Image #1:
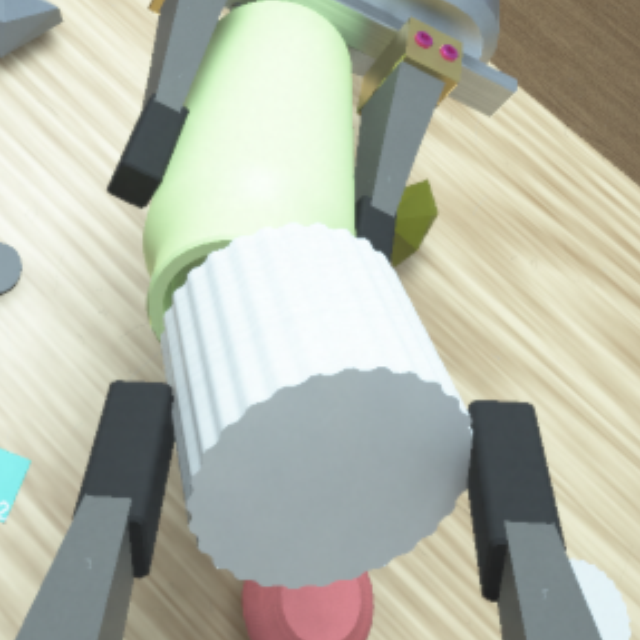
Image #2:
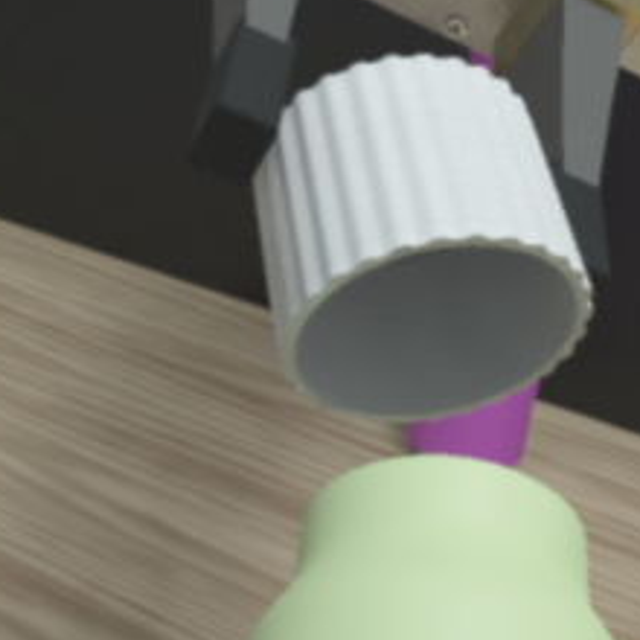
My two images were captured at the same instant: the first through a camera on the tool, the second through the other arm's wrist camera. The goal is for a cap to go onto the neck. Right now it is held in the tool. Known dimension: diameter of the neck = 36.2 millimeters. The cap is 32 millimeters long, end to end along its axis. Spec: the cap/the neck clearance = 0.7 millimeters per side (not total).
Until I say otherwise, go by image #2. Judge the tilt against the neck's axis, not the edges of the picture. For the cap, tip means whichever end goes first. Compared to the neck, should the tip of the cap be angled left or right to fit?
Left.
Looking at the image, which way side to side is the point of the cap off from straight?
Right
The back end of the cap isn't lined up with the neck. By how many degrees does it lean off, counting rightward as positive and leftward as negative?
-15°
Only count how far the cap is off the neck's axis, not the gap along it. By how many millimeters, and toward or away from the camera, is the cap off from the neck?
16.9 mm toward the camera.
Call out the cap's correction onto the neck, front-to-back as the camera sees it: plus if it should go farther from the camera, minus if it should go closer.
+16.9 mm
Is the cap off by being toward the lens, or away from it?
Toward the lens, 16.9 mm.
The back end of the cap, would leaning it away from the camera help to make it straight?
Yes
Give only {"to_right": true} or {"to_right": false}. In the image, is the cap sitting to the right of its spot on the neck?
{"to_right": false}
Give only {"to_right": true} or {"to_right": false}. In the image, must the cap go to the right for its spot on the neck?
{"to_right": true}
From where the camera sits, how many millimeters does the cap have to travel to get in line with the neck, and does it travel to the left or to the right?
2.2 mm, to the right
